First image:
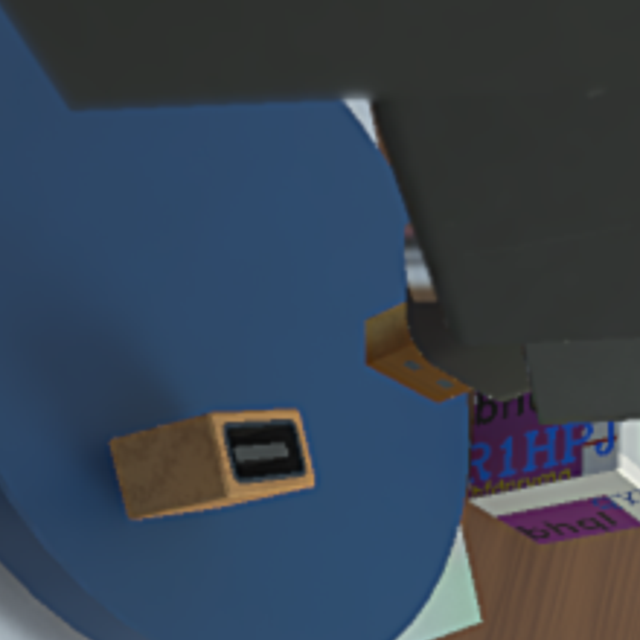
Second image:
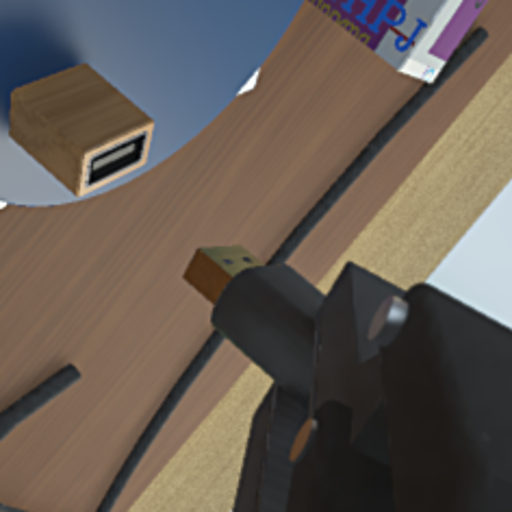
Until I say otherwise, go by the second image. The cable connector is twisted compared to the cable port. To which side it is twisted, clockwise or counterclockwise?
Clockwise
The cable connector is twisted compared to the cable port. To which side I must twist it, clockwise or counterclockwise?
Counterclockwise
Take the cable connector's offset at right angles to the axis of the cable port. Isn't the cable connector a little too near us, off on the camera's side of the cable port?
Yes
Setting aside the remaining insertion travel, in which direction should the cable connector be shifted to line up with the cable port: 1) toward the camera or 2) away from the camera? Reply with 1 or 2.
2
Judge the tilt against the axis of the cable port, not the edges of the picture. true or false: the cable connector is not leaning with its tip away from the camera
false
